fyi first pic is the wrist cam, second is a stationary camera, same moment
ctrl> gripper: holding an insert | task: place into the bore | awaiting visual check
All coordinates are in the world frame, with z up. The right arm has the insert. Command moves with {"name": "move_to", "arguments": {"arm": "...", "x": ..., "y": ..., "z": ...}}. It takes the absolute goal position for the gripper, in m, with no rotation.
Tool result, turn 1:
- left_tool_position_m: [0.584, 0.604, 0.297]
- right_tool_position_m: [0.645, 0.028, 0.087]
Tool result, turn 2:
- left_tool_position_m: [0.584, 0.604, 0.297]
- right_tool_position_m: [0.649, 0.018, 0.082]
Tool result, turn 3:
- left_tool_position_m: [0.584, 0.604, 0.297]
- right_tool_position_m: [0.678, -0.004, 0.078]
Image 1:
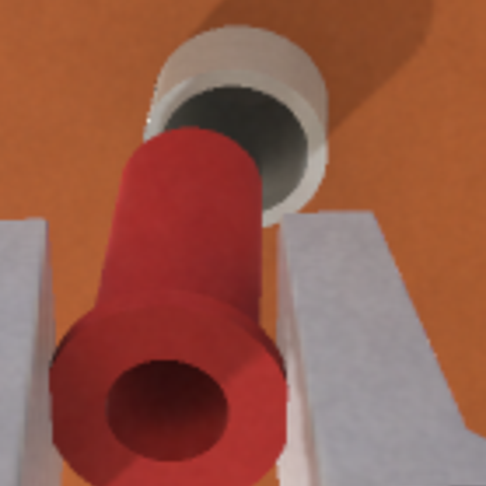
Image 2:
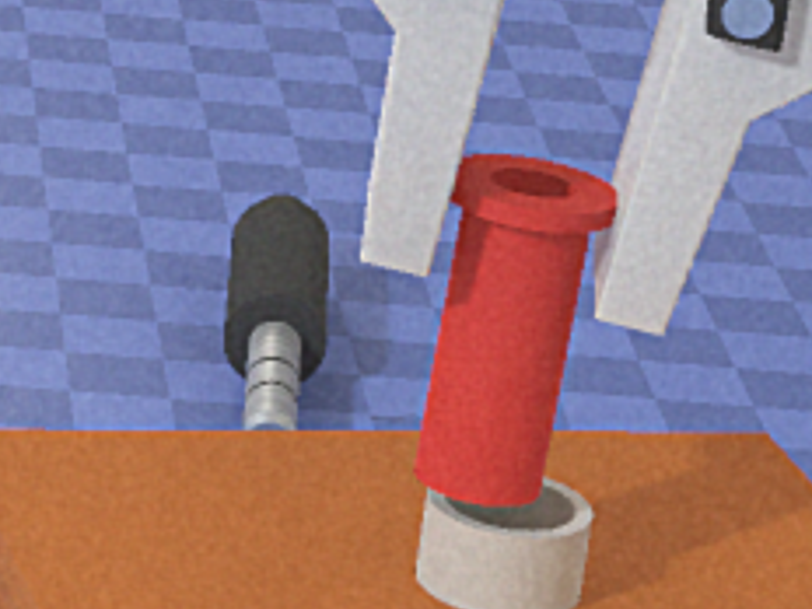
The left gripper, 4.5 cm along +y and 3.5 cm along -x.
{"name": "move_to", "arguments": {"arm": "left", "x": 0.549, "y": 0.649, "z": 0.297}}
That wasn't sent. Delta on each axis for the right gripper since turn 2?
[0.029, -0.022, -0.004]
